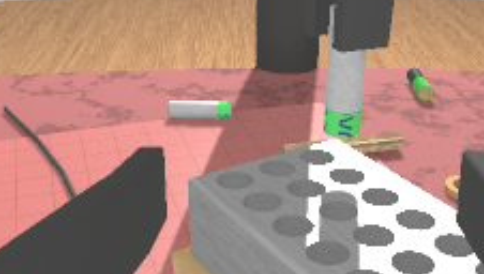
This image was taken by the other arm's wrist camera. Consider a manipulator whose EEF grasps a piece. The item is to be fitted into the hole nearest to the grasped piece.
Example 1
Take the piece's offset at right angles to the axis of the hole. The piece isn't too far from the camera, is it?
Yes, it is.
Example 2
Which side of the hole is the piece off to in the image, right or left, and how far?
Left, 3.4 mm
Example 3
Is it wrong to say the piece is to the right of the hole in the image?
Yes
